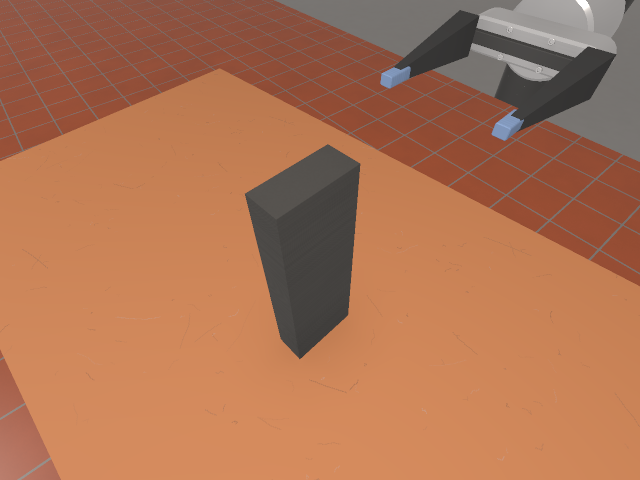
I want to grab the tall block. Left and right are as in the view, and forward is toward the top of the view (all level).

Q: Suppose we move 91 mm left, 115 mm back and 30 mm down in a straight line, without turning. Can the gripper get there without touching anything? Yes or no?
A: Yes
